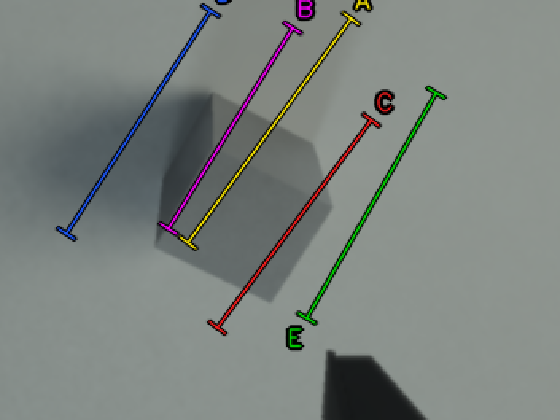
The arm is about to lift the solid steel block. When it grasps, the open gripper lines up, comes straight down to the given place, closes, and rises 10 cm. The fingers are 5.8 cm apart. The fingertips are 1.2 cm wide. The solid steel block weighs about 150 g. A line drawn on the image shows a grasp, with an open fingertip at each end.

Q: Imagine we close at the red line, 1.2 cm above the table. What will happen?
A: It's held firmly, and lifts cleanly.
